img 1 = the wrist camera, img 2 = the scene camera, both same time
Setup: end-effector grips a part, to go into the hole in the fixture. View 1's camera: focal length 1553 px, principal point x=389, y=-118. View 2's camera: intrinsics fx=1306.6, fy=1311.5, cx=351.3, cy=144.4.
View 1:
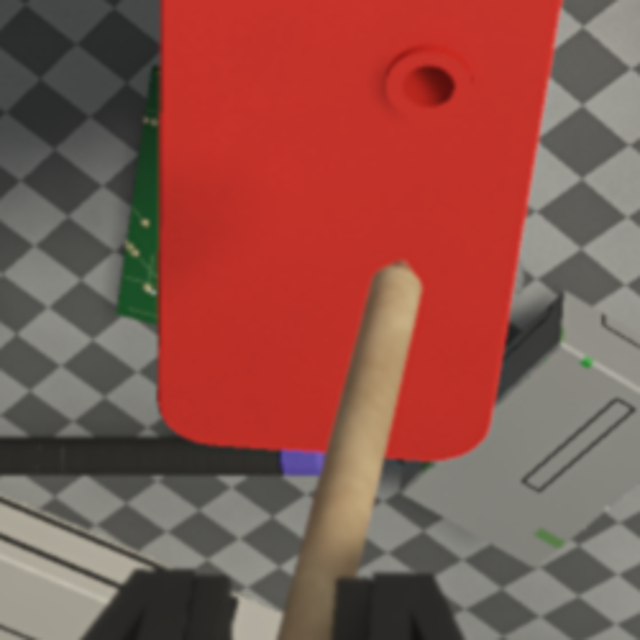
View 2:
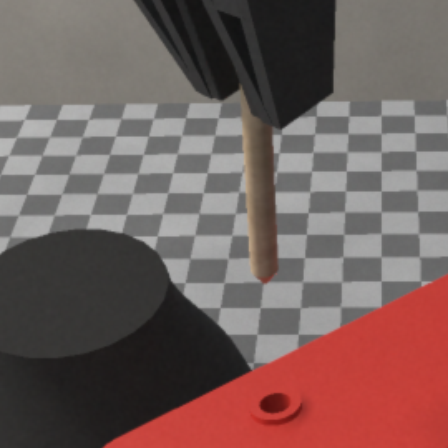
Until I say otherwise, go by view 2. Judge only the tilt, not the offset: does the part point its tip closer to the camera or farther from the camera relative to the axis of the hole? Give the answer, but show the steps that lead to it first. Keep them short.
Tip at x=265, y=281
20 mm back along its center line: x=259, y=172
If it were straight, that would be at x=247, y=164
The difference has a component of 8.5 px closer to the camera
At about 3.2 px/mm, that's 8.5 / 3.2 = 2.7 mm
Its tail end leans asin(2.7 / 20) = 8° that way, so its tip points farther from the camera
=> farther

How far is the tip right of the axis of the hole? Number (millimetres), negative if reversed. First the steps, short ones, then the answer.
Tip at x=265, y=281, hole at x=275, y=403
Gap along the axis ≈ 24.0 mm
Pushed straight in, it lands at x=284, y=408
Its miss has a component of 8.4 px right
Scale that way ≈ 6.27 px/mm
Offset = 8.4 / 6.27 = 1.3 mm
=> 1.3

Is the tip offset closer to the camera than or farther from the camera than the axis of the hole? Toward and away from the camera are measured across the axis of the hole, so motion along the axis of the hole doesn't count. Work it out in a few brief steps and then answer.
View 2: tip at x=265, y=281, hole at x=275, y=403
View 1: tip at x=401, y=264, hole at x=428, y=86
Let g be the gap along the axis, d the offset away from view 2's camera, and s the offset to the right in view 2
s ≈ 1.3 mm
In view 2 it looks 18.0 mm out along the axis: 0.79 g + 0.61 d = 18.0
In view 1 it looks -2.3 mm across the axis (right is positive): 0.84 d - 0.54 s = -2.3
Solving: g = 24.3 mm, d = -1.9 mm
=> closer

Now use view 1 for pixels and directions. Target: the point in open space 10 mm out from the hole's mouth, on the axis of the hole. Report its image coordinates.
x=428, y=153

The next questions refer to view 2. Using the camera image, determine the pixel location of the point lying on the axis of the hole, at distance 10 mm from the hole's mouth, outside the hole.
x=267, y=352

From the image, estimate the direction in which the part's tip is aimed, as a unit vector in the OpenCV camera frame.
[0.00, 0.83, 0.56]

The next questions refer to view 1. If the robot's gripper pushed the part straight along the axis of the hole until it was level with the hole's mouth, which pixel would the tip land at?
x=405, y=87

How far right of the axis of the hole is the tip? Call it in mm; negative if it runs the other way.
-2.3

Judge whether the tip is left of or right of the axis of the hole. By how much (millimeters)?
2.3 mm left
